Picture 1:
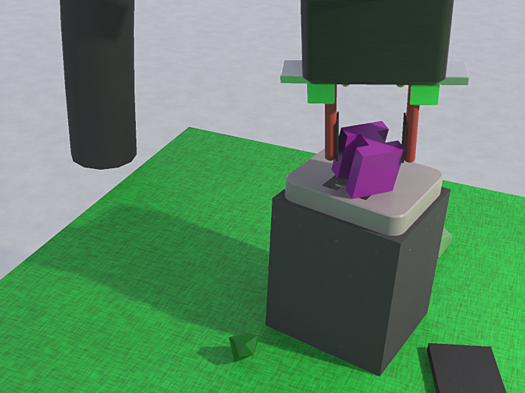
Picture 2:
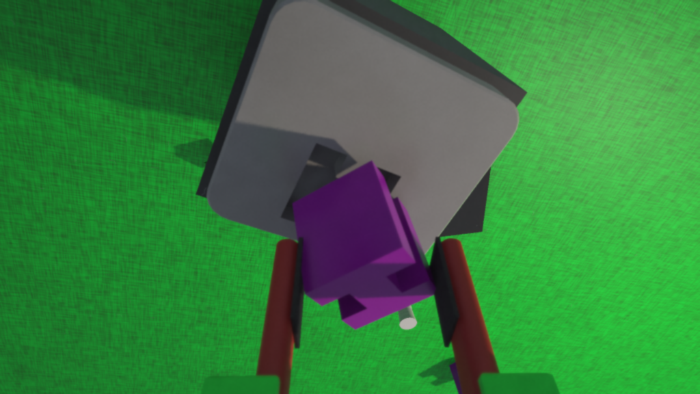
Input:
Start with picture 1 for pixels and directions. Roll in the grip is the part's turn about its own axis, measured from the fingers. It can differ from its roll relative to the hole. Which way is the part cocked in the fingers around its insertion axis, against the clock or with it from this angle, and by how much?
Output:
Against the clock, 29°
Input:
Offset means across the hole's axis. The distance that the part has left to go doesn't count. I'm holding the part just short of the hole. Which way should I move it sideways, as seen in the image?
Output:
Left.
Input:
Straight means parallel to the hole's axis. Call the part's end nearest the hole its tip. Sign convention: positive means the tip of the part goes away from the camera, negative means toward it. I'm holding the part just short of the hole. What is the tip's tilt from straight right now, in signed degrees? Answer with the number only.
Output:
12
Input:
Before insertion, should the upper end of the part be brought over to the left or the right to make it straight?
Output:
left
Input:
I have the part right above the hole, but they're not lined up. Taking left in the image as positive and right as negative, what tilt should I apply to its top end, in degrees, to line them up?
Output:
6°
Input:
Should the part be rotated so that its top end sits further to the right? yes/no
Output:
no
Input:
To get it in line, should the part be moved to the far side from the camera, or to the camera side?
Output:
To the far side from the camera, 1.7 mm.
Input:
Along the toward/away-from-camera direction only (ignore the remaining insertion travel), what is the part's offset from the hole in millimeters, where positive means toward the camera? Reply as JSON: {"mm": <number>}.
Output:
{"mm": 1.7}
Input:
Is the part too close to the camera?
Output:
Yes.
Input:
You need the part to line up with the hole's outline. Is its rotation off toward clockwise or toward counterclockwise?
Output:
It's off toward clockwise.
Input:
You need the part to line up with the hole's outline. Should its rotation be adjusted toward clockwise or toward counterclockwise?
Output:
It should be adjusted toward counterclockwise.
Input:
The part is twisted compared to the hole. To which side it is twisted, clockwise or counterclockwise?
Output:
Clockwise
